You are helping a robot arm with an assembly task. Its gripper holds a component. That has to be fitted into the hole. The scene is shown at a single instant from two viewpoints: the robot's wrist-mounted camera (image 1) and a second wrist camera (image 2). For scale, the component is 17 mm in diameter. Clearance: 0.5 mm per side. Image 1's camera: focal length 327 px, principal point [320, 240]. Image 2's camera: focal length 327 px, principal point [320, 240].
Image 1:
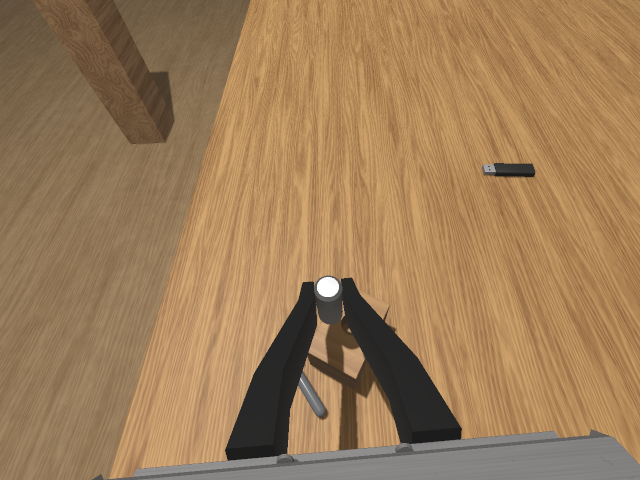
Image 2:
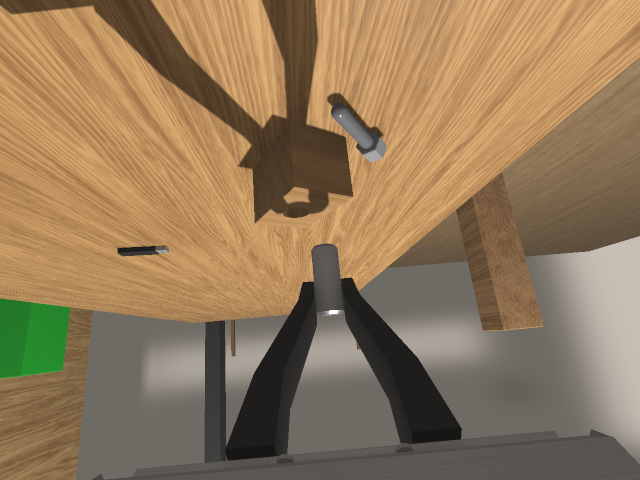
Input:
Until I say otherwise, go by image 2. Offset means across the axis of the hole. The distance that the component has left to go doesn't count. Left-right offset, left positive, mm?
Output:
-16.1 mm
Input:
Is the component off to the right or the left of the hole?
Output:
It's off to the right.
